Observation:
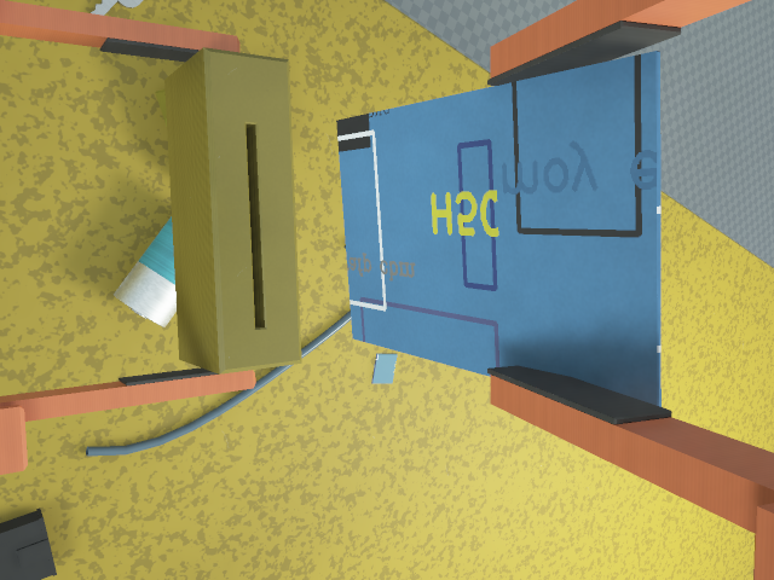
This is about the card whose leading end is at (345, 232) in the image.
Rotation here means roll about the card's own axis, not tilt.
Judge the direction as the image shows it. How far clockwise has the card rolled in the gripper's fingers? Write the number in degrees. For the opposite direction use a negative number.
-5
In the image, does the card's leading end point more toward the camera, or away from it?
Away
